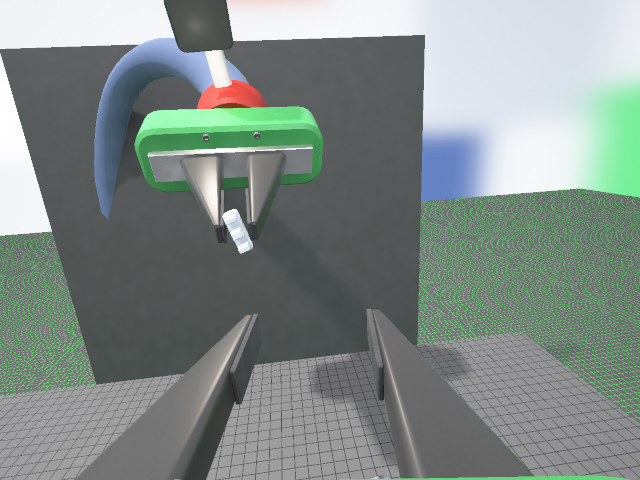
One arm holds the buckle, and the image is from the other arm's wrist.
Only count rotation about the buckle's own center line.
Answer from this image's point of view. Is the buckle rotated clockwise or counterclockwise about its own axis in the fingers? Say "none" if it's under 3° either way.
counterclockwise

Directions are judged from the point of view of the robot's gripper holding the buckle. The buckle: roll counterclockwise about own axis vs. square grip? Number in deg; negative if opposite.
-19.5

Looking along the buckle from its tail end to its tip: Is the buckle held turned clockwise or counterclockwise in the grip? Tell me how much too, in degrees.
19.5° clockwise
